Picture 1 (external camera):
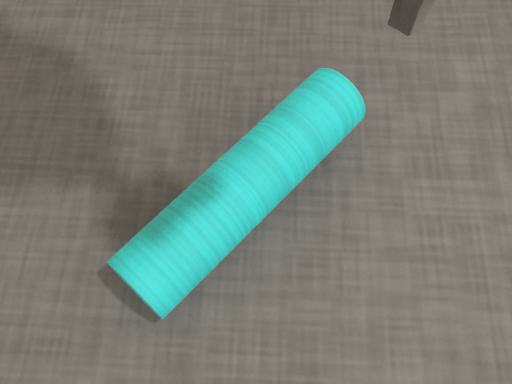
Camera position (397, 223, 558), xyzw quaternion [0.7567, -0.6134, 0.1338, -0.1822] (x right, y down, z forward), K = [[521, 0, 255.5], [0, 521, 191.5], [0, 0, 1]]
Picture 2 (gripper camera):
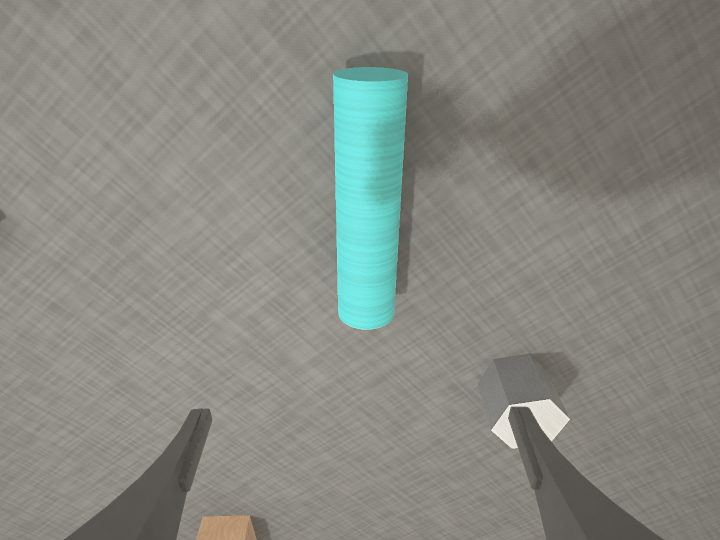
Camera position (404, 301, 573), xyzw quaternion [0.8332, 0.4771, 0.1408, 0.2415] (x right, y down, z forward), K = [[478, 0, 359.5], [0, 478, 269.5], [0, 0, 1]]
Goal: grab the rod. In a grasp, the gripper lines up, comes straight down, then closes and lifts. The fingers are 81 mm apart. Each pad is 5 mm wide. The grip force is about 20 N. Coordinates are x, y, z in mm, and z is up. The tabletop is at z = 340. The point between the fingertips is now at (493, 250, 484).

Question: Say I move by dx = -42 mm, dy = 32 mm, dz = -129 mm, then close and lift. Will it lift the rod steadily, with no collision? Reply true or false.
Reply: true
